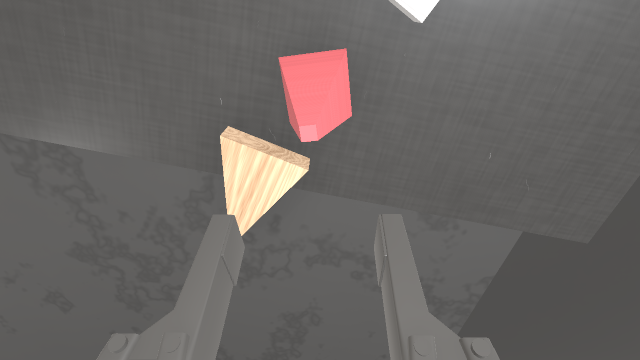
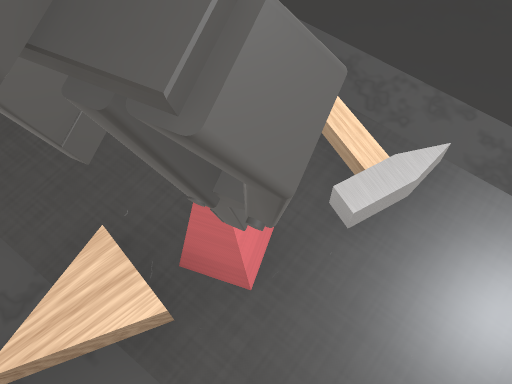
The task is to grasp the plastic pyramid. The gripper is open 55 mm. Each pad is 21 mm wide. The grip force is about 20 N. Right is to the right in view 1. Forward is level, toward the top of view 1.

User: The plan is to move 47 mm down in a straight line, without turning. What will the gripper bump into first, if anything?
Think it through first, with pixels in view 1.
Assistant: Path of the gripper's tip: (307, 231) to (313, 177)
Height above the table: 133 mm to 86 mm
Nothing is in the way.
Answer: Nothing
